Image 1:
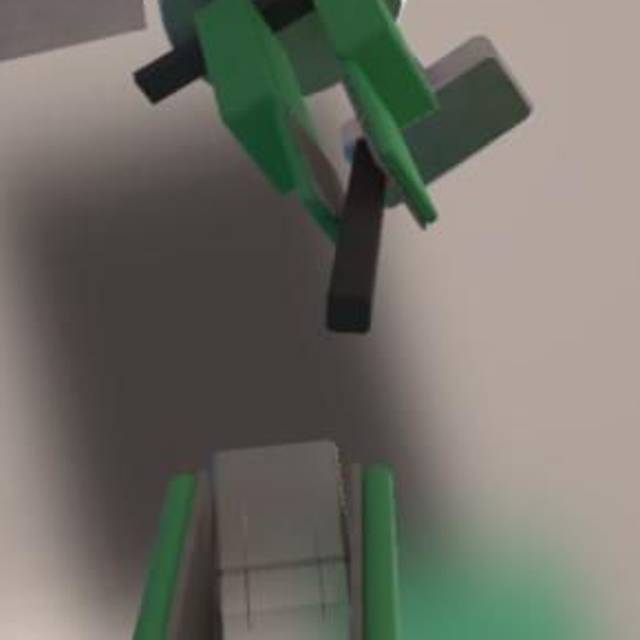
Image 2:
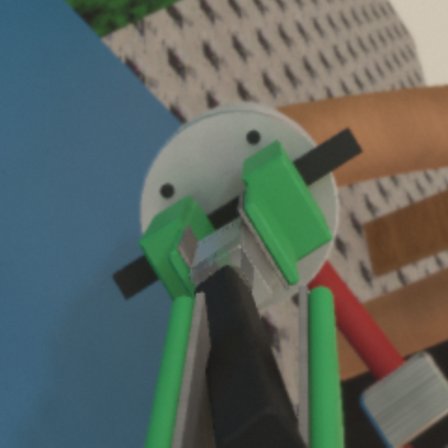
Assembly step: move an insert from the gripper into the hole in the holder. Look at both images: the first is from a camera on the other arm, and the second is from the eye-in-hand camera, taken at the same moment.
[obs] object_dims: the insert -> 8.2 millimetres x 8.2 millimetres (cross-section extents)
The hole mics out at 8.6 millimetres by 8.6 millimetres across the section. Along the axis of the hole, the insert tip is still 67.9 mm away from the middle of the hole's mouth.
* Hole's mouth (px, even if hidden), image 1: (277, 492)
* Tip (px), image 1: (348, 315)
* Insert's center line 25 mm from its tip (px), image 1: (357, 251)
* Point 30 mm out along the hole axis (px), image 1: (266, 353)
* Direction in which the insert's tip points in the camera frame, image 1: [-0.06, 0.34, -0.94]
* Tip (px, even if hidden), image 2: (223, 294)
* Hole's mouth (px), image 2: (230, 286)
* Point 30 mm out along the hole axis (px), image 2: (223, 339)
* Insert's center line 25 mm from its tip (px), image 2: (233, 332)
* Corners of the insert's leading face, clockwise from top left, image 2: (194, 290), (228, 265), (252, 297), (218, 323)
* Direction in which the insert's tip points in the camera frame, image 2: [-0.14, 0.06, 0.99]
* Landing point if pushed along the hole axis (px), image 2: (240, 185)
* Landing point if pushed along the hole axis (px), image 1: (400, 599)

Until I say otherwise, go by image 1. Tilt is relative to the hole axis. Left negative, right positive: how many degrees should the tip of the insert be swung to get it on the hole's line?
9.9°

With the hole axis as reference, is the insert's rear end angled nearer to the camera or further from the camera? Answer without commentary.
Further

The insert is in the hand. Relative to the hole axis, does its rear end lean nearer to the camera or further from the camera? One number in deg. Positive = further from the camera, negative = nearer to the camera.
4.2

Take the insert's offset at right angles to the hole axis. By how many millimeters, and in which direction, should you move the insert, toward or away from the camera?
21 mm toward the camera

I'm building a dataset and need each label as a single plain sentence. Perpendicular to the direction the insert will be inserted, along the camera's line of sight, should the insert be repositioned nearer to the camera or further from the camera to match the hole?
It should be repositioned nearer to the camera.

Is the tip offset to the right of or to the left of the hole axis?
Right

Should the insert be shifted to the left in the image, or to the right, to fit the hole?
It should be shifted to the left.

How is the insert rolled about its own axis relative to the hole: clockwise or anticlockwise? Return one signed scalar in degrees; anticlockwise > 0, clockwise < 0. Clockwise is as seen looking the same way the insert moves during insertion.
3.7

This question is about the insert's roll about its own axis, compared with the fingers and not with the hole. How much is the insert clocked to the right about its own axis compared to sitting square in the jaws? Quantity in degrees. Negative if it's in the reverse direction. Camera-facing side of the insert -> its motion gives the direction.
31.8

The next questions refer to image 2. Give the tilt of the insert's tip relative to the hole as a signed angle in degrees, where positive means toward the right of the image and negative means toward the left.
-5.5°

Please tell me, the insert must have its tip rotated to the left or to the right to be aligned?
To the right.

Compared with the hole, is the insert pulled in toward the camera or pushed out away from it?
Pulled in

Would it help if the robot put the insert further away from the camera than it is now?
Yes
